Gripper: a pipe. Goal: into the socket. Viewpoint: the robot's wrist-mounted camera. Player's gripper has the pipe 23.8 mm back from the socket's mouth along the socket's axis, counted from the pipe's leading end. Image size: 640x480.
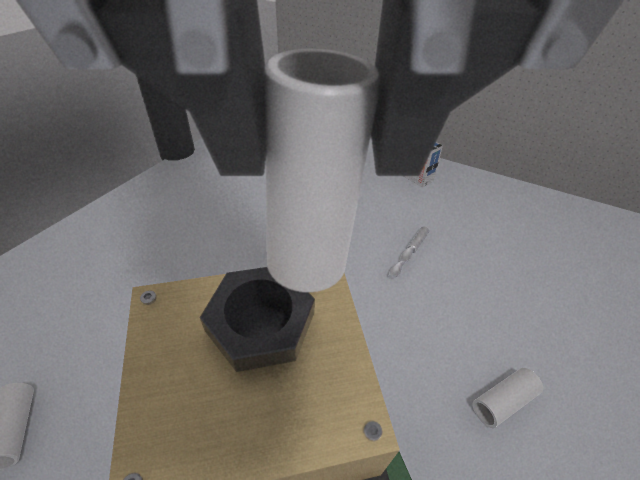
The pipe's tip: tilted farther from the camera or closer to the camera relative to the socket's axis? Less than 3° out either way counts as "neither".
Closer
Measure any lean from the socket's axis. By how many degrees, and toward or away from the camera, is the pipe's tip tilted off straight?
5.1 degrees, toward the camera.
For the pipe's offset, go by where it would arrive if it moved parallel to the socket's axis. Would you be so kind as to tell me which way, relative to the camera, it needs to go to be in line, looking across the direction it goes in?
Away from the camera
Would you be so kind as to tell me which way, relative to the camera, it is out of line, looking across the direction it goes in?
Toward the camera
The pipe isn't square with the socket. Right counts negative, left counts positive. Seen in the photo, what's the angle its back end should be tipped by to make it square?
3.4°
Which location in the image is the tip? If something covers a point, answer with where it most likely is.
[306, 261]
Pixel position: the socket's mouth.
[258, 307]
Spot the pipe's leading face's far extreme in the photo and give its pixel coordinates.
[302, 234]
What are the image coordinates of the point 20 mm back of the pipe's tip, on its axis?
[312, 196]
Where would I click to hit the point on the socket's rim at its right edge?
[292, 304]
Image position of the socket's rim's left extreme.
[224, 310]
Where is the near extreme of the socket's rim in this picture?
[259, 338]
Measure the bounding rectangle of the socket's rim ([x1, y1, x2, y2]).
[224, 279, 292, 338]
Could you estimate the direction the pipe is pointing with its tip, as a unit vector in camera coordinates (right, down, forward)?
[-0.09, 0.73, 0.68]
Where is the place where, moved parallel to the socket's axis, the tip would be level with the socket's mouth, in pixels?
[305, 311]
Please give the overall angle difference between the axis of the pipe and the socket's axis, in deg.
6.1
